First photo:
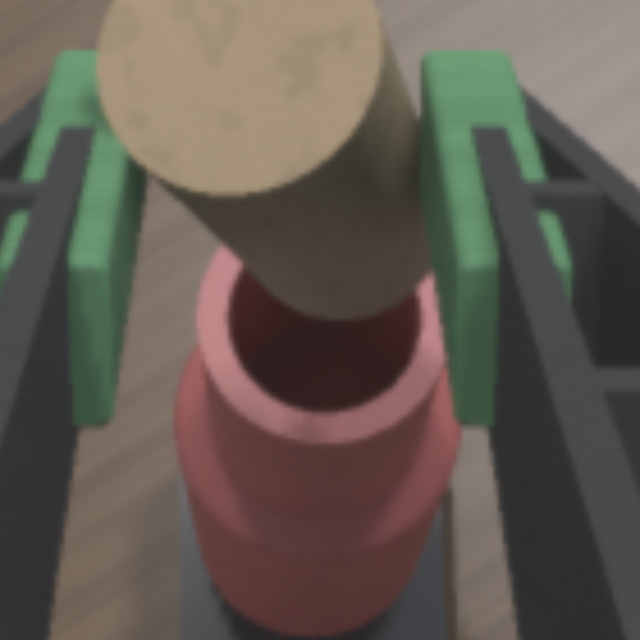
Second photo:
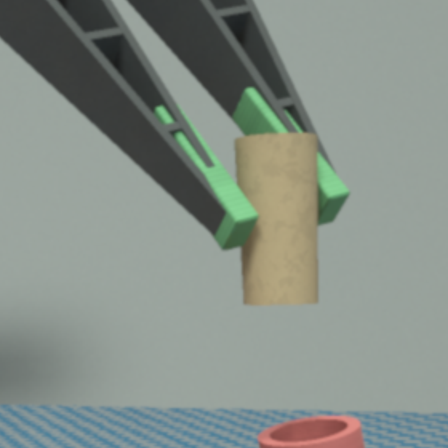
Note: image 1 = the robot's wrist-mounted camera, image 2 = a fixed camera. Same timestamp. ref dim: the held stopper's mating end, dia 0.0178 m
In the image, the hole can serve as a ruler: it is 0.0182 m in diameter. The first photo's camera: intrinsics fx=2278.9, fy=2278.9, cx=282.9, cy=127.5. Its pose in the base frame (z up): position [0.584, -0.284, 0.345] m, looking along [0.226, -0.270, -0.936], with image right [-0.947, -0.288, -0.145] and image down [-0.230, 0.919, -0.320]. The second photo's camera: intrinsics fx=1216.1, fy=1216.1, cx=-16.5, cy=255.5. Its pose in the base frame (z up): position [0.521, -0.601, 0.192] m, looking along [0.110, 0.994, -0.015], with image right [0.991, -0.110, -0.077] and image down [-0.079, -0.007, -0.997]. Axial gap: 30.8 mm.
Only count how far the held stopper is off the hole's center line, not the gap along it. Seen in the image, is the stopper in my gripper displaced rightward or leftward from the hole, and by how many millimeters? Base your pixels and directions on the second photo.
Leftward, 1 mm

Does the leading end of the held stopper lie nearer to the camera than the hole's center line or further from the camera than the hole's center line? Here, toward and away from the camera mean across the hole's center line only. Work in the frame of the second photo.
Nearer

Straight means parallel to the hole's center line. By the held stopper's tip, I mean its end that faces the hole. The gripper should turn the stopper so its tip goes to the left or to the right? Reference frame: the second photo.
So the tip goes to the right.

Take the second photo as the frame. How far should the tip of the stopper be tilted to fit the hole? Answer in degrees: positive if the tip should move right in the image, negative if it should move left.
+9°

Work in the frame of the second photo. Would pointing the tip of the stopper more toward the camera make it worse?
Yes

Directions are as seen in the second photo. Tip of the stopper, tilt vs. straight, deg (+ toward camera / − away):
8°
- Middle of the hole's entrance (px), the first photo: [324, 317]
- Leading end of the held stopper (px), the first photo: [344, 217]
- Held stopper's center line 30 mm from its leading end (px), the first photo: [265, 97]
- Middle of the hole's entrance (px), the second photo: [308, 430]
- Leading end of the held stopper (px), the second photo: [280, 303]
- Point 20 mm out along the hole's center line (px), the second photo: [292, 347]
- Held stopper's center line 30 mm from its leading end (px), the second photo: [276, 175]
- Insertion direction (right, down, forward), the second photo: [0.21, 0.98, 0.08]
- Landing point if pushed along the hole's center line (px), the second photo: [305, 431]
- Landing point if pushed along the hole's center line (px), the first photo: [336, 313]

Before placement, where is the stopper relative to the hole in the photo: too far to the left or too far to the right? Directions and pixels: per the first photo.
It's too far to the right.

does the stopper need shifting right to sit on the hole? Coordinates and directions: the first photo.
no
